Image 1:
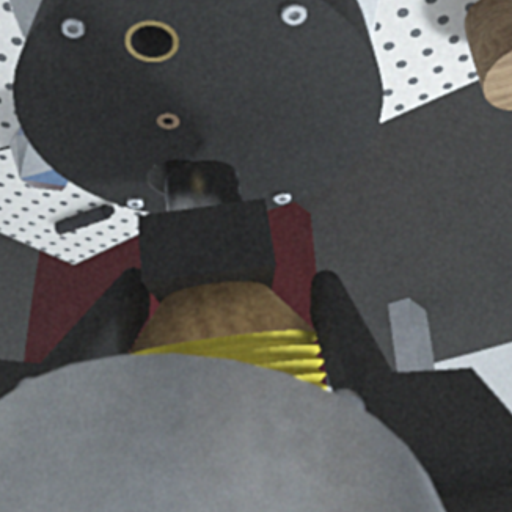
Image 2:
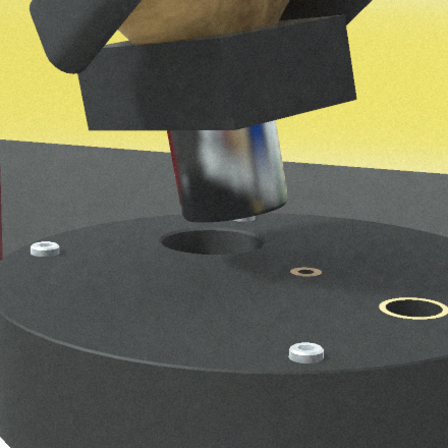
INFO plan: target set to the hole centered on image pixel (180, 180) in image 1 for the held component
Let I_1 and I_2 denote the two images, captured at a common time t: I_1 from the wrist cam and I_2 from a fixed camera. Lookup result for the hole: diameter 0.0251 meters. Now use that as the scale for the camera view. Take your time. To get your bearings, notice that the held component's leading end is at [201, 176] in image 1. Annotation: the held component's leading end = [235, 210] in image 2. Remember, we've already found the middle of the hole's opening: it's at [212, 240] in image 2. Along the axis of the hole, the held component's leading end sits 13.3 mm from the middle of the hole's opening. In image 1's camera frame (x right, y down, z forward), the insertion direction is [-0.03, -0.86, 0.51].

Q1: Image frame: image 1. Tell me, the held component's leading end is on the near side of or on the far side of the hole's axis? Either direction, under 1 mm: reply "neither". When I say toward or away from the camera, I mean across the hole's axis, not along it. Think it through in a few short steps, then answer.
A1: Image 1: tip at [201, 176], hole at [180, 180]
Image 2: tip at [235, 210], hole at [212, 240]
Let g be the gap along the axis, d the offset away from image 1's camera, and s the offset to the right in image 1
s ≈ 7.1 mm
In image 1 it looks -1.4 mm out along the axis: 0.83 g + 0.56 d - 0.01 s = -1.4
In image 2 it looks 5.1 mm across the axis (right is positive): -0.52 d - 0.86 s = 5.1
Solving: g = 12.9 mm, d = -21.5 mm
Answer: Near side
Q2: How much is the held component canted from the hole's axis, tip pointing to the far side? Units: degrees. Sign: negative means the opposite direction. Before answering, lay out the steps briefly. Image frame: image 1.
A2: If it were straight, the held component would be seen about 55° from end-on
It's seen about 64° from end-on
Its tail end leans 64 - 55 = 9° to the far side, so its tip points to the near side
Answer: -9
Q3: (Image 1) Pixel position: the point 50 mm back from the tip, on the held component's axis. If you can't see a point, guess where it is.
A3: [219, 326]
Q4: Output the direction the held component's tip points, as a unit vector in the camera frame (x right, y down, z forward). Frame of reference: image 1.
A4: [-0.14, -0.92, 0.37]
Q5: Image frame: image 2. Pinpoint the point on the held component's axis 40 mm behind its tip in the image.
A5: [206, 35]
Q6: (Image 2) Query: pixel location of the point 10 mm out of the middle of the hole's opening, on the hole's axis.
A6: [213, 201]
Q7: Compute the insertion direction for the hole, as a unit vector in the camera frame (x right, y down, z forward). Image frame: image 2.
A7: [-0.05, 0.96, 0.26]
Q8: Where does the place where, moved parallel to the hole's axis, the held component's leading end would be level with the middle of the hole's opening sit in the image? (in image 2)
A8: [234, 265]
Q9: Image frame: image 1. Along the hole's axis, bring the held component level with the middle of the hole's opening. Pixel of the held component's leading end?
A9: [201, 145]
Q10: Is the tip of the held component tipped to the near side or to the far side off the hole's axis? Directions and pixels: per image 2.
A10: Near side
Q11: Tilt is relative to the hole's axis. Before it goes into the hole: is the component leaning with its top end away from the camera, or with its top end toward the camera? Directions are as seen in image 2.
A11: away
